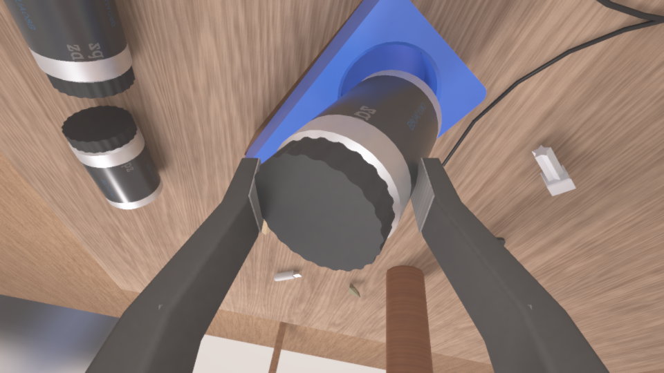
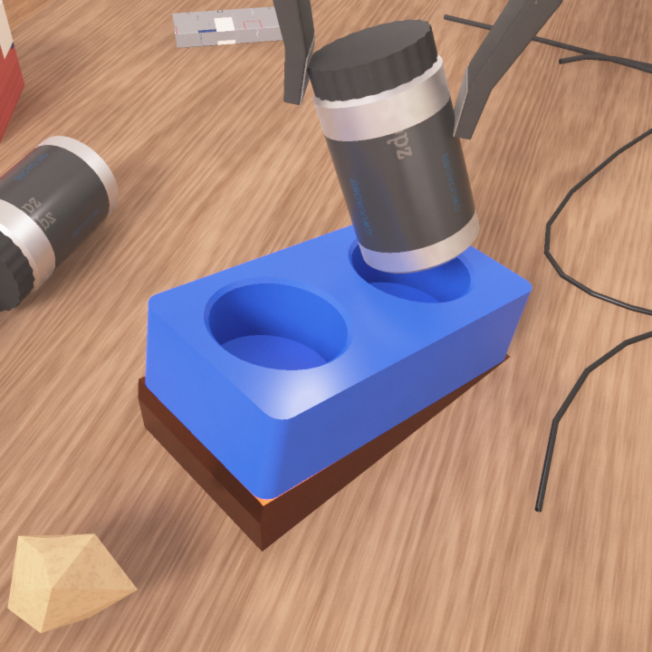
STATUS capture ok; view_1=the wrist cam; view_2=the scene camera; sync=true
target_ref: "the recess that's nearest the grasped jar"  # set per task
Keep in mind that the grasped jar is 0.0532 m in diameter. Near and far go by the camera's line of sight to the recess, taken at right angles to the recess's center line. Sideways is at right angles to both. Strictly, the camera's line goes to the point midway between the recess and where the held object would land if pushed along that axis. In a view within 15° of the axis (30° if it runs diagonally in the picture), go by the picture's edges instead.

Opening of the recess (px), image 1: x=388, y=97
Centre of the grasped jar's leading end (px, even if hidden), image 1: x=392, y=118
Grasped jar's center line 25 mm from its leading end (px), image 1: x=377, y=137
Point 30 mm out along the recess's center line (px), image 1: x=397, y=120
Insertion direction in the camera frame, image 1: [0.00, -0.63, 0.78]
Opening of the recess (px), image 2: x=412, y=263
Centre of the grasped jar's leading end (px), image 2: x=420, y=242
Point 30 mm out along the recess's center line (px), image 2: x=427, y=207
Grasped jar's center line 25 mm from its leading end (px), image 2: x=407, y=193
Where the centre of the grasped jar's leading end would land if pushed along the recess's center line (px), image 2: x=413, y=270
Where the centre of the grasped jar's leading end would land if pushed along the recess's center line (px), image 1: x=388, y=106
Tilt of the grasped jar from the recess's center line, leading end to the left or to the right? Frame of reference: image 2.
Right
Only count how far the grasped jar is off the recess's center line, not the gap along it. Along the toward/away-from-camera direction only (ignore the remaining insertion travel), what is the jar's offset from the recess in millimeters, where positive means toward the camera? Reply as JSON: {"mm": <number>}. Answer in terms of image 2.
{"mm": 5.8}
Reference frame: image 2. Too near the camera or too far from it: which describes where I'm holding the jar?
Too near the camera.
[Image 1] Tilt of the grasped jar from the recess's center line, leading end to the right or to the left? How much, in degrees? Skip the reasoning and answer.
23° right
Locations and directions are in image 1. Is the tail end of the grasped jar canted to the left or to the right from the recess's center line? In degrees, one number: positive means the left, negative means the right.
23
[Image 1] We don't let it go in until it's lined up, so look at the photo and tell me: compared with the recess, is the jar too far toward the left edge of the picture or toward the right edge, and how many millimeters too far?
Toward the left edge, 2.1 mm
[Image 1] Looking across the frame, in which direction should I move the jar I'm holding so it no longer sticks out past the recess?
To the right.
